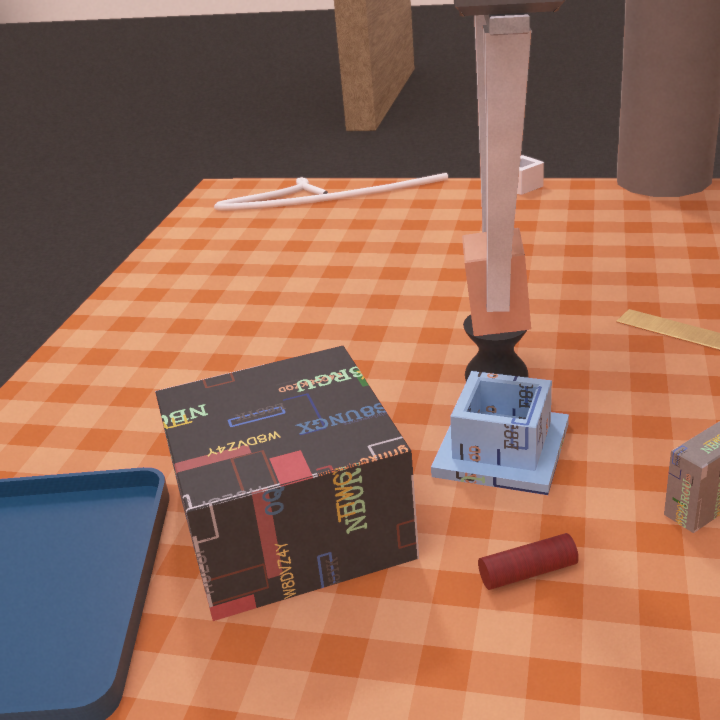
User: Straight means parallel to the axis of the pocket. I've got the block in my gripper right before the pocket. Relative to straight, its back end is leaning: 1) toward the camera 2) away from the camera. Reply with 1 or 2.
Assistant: 1
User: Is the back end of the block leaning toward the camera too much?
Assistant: Yes
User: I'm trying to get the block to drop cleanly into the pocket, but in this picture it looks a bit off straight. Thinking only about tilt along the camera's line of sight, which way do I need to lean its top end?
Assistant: Away from the camera
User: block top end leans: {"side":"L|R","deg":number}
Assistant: {"side":"L","deg":5}
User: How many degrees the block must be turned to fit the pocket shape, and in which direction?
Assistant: 17° clockwise
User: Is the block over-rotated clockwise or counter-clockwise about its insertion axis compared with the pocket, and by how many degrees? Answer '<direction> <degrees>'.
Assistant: counter-clockwise 17
